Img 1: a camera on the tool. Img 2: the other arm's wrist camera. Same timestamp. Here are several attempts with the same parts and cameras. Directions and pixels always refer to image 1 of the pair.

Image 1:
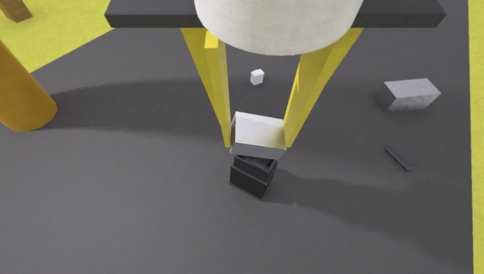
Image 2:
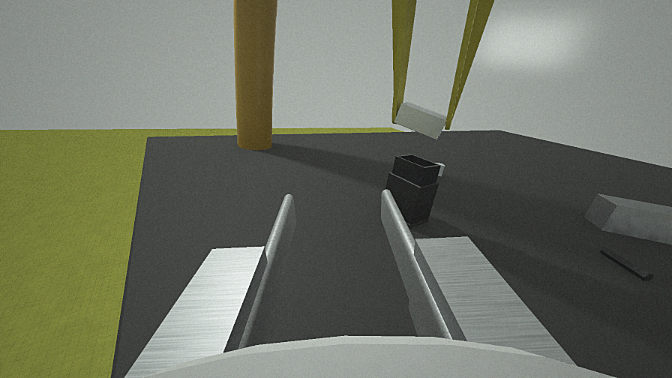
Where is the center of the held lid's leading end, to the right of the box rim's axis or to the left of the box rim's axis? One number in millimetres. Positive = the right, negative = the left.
-5.2
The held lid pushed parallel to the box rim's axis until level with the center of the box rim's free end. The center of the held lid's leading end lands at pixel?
(250, 159)

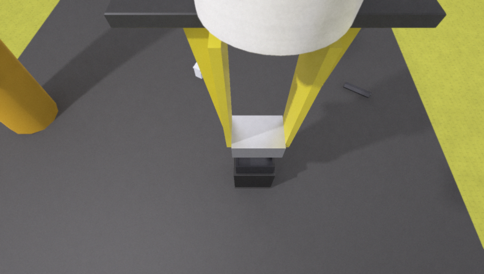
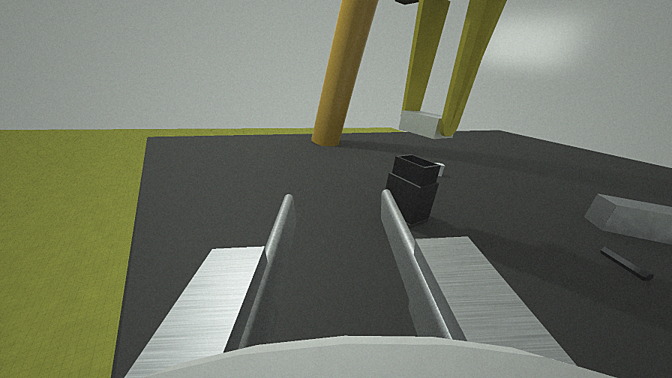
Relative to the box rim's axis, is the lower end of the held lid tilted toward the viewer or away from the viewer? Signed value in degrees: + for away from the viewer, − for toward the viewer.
0
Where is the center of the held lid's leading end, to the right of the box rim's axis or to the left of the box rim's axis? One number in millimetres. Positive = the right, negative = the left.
0.0
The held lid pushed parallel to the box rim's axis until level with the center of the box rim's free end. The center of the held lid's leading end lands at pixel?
(255, 154)

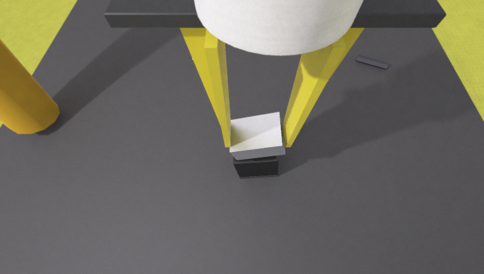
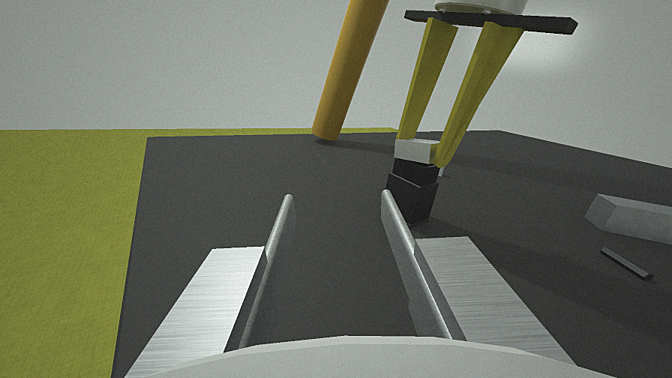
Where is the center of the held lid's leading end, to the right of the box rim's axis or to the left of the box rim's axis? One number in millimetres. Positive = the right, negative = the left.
5.2
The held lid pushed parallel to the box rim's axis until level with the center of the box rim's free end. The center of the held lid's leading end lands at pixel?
(260, 143)

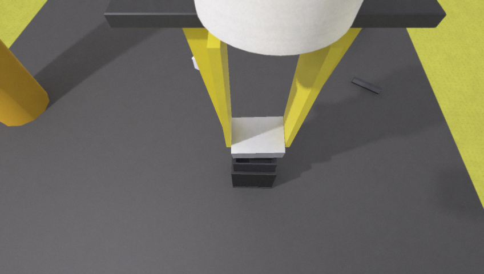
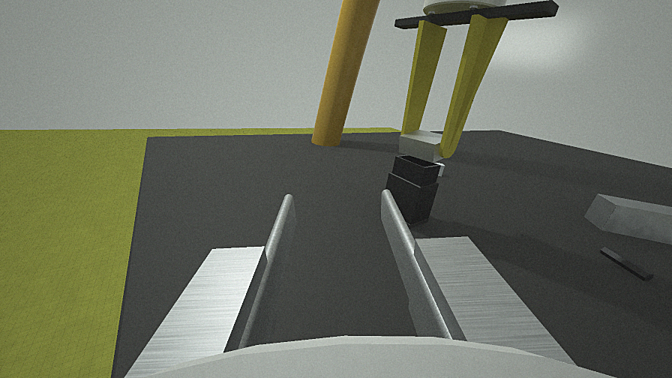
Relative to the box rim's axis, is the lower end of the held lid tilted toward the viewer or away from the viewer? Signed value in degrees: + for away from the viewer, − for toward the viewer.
11
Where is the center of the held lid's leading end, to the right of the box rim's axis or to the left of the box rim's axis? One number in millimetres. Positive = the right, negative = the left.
0.8
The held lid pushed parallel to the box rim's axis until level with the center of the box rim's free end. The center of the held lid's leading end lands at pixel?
(256, 144)
